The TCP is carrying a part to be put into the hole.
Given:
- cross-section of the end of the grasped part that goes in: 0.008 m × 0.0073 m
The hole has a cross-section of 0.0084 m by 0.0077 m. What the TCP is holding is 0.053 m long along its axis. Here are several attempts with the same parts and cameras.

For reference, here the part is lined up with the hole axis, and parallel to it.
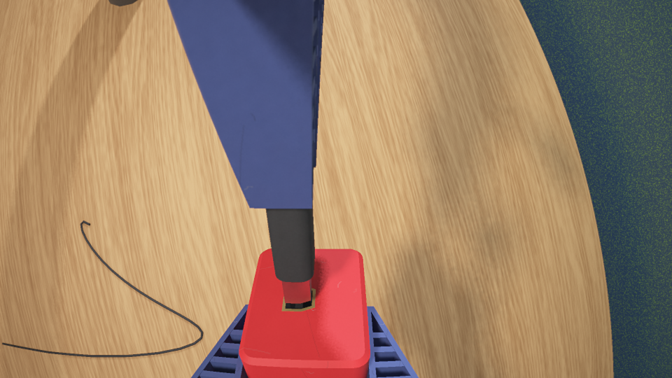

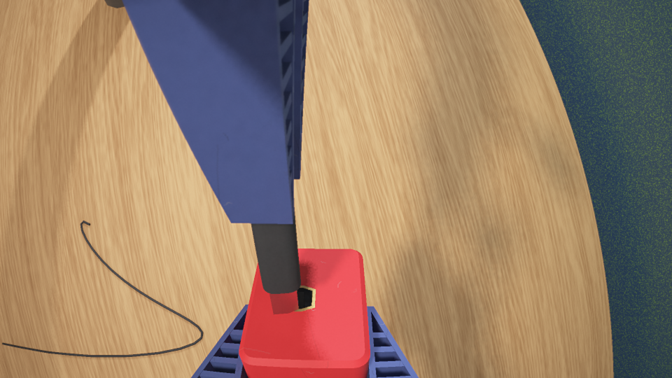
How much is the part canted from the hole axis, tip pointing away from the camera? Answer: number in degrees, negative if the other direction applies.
0
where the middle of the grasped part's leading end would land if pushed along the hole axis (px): (285, 303)
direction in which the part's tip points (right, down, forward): [0.00, 0.84, 0.55]
